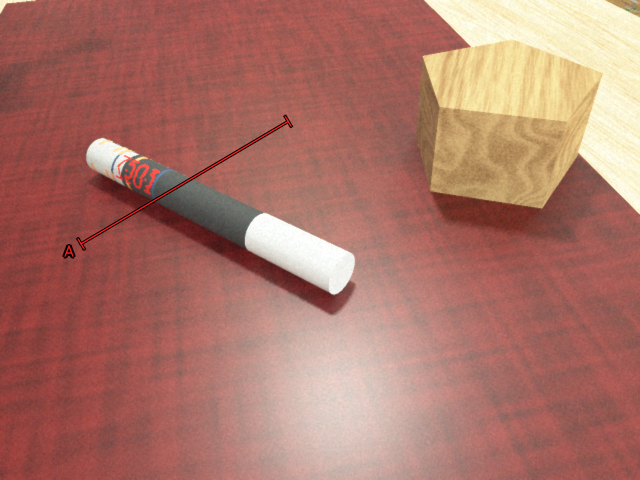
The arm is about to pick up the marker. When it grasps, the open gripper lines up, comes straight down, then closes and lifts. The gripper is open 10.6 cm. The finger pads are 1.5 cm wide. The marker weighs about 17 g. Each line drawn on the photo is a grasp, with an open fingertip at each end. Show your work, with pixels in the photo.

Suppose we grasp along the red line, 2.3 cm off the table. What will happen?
Open fingertips: [81, 243] and [288, 121]
Way in: clear.
Between the pads: nothing. They close 0.7 cm short of it.
Answer: The fingers miss it, and close on air.
